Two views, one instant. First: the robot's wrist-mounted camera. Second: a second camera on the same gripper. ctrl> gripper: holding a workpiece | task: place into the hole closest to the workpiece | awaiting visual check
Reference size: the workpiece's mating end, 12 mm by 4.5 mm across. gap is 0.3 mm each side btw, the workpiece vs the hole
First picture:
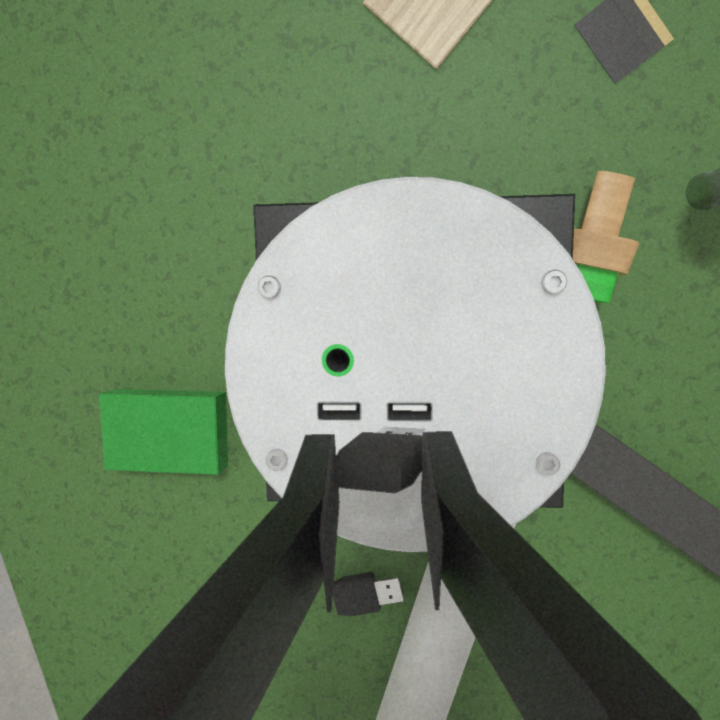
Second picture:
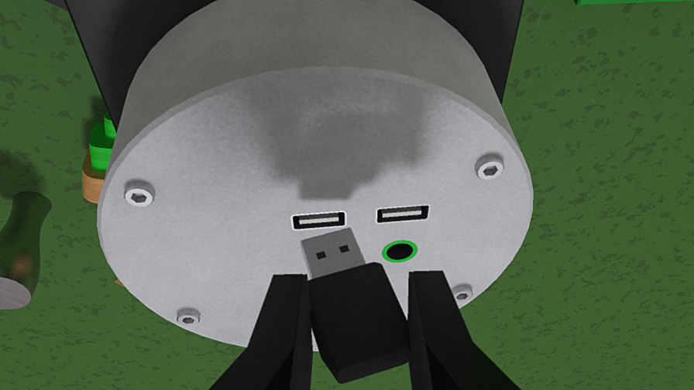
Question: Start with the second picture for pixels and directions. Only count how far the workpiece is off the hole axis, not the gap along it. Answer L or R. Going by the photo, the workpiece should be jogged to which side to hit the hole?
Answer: L
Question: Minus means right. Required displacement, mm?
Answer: 1 mm
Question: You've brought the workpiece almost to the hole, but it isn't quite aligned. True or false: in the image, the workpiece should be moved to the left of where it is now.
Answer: True
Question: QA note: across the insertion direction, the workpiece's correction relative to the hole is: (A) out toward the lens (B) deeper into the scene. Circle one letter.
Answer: B
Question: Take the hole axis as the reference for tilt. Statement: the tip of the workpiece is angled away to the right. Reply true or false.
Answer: false
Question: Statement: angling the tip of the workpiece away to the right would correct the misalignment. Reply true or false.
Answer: true
